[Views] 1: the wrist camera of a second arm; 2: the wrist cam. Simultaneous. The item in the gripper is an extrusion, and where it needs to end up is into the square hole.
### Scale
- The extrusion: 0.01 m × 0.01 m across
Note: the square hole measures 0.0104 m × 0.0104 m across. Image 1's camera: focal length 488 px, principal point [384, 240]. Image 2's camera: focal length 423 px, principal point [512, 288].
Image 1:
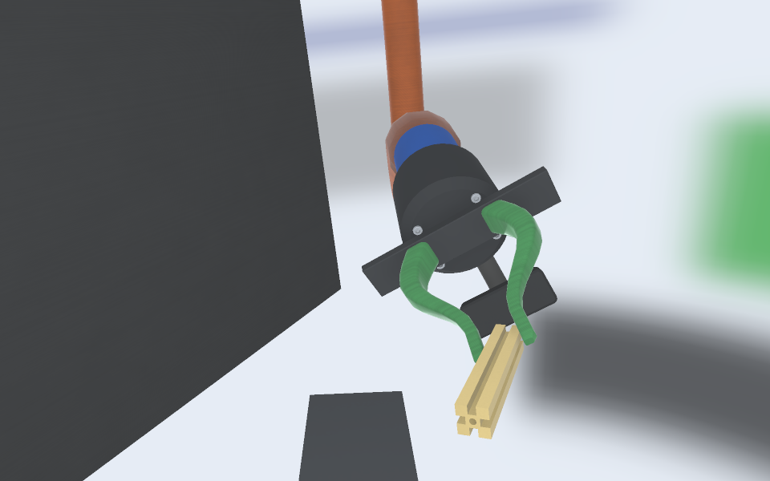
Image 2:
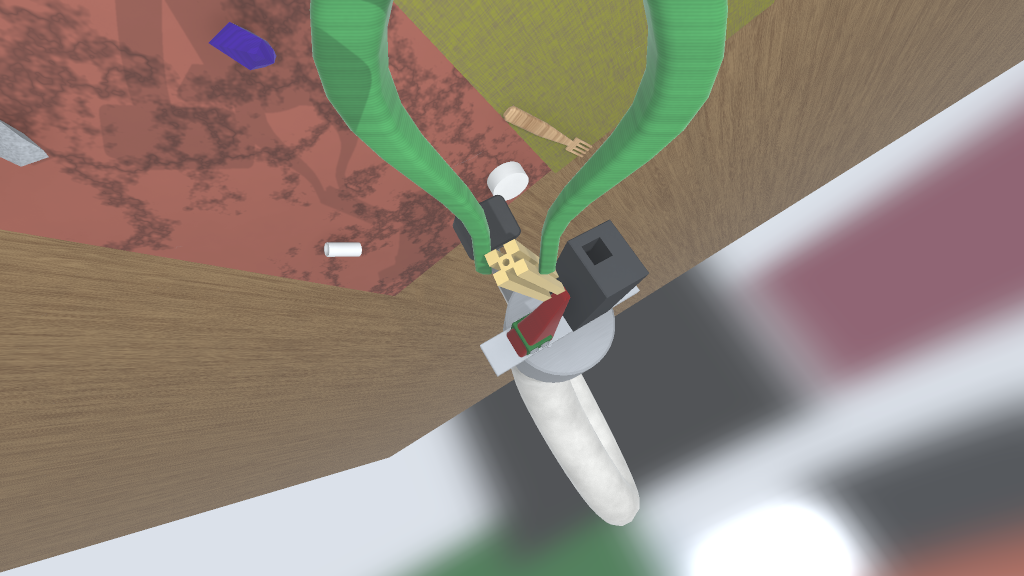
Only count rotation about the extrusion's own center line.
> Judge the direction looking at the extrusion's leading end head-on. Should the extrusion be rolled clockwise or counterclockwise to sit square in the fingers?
Counterclockwise
